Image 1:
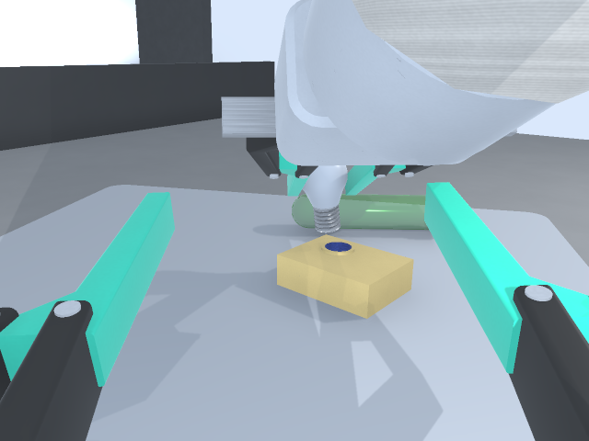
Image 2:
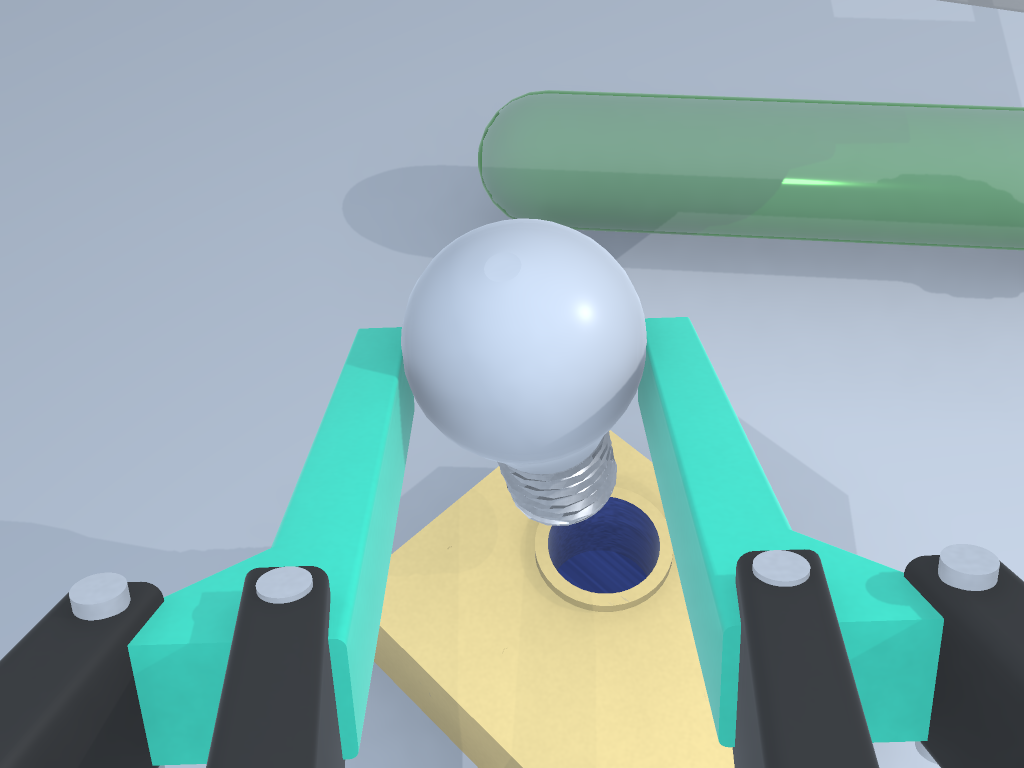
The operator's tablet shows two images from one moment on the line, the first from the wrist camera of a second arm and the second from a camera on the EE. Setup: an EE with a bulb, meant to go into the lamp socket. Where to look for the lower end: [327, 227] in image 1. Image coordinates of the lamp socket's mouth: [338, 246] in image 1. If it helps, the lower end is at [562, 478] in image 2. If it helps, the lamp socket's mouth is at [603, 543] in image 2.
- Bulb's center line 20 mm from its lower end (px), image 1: [325, 199]
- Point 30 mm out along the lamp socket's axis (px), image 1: [340, 201]
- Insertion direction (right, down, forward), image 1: [-0.01, 0.95, 0.30]
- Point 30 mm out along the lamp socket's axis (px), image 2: [610, 430]
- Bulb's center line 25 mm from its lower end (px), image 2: [537, 389]
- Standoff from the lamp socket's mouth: 11.3 mm
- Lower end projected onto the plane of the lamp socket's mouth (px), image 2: [562, 517]
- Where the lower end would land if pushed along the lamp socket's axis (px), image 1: [327, 244]
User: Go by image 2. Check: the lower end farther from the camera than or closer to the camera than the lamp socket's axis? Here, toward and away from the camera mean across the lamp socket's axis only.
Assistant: Farther
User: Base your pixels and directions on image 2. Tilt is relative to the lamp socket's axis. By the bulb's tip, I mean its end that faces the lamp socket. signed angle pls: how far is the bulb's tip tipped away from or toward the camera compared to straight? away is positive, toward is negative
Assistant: +6°
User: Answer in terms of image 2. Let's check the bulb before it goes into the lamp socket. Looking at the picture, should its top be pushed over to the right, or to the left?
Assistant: Right
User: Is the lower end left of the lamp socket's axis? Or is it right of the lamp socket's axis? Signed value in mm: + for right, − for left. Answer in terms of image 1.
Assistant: -7.1
